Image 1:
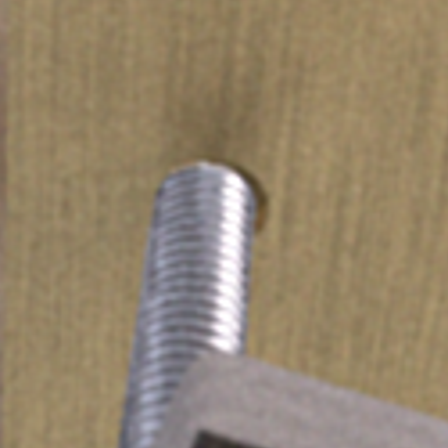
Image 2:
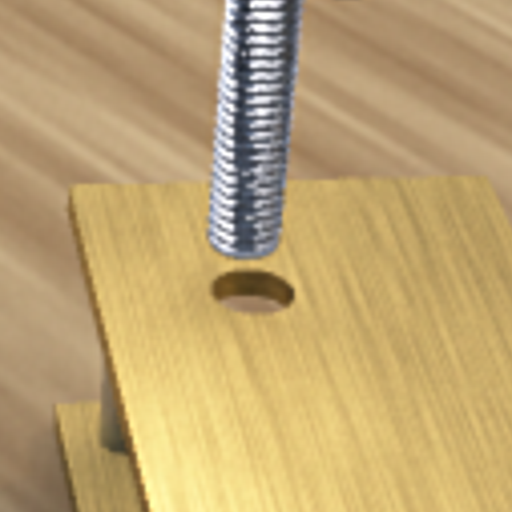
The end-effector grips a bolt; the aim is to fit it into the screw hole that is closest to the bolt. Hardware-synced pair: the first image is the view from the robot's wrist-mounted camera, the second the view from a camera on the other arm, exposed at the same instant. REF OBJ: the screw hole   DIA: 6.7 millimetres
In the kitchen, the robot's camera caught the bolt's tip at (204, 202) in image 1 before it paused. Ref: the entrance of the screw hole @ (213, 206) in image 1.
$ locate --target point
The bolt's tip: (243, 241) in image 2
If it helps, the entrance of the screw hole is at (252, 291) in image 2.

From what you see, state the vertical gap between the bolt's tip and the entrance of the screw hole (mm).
3.2 mm
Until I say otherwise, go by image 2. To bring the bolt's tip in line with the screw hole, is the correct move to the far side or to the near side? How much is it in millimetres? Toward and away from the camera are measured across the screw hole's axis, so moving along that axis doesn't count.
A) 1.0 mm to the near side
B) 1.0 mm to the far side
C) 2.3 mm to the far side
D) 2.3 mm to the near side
D
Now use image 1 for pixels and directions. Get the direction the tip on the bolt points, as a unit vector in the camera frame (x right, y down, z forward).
[0.02, -0.55, 0.83]
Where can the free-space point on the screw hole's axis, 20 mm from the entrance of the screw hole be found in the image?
(195, 433)
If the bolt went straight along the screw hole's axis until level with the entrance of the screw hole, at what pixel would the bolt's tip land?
(207, 171)
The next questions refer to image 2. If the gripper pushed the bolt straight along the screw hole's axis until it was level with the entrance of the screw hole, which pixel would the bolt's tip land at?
(240, 274)
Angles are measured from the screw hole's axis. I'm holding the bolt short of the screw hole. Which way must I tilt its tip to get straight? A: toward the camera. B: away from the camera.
A
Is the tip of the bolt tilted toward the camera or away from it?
away
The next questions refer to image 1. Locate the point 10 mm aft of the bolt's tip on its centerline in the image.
(192, 313)
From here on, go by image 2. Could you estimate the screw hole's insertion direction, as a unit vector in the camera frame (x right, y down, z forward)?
[-0.09, 0.86, 0.51]
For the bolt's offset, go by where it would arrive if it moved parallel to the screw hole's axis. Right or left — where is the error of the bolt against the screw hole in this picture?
Left
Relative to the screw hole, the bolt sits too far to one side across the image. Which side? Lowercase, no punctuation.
left
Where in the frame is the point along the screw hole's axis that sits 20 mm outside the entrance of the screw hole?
(274, 73)
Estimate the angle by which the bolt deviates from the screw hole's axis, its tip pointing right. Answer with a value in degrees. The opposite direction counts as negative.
0
